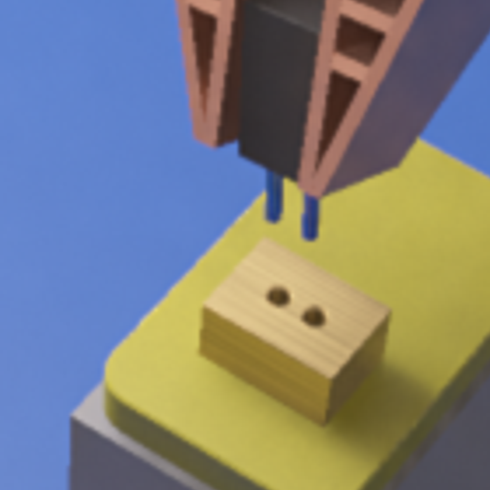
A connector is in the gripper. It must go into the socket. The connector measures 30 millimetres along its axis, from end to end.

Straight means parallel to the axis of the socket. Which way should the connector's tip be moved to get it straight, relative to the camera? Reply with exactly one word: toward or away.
away

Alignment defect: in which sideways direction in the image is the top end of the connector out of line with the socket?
Left

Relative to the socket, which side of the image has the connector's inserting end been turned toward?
Right

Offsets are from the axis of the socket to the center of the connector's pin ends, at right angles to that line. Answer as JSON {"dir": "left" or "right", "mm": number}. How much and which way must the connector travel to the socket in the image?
{"dir": "right", "mm": 1.9}

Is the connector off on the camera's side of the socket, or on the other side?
the camera's side

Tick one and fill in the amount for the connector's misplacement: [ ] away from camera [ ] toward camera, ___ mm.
Toward camera, 3.5 mm

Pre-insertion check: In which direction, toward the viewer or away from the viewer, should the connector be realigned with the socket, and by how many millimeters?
Away from the viewer, 3.5 mm
